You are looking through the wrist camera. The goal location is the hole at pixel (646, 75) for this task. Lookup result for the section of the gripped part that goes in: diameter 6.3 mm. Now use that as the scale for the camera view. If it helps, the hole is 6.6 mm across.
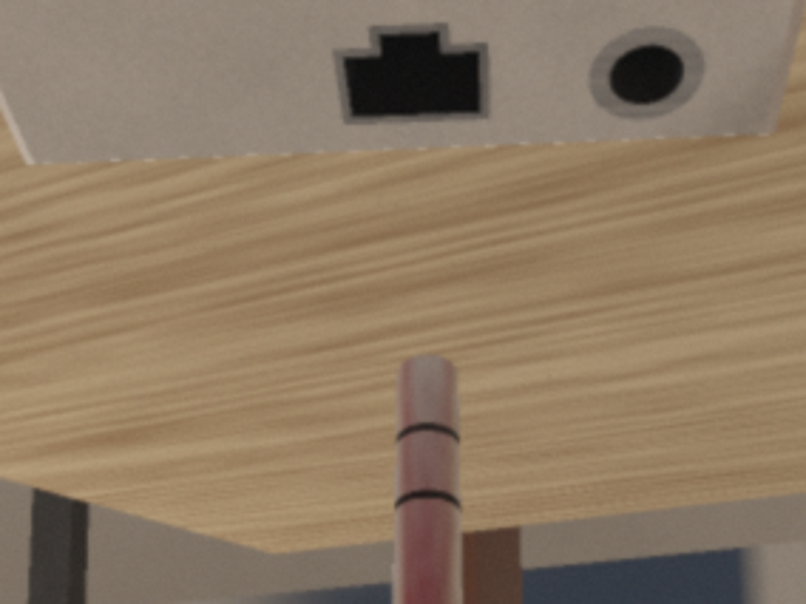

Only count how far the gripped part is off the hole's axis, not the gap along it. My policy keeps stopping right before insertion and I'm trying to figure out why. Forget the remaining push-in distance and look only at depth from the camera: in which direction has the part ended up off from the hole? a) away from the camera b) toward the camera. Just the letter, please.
a

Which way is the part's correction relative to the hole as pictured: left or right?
Right

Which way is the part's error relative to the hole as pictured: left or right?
Left
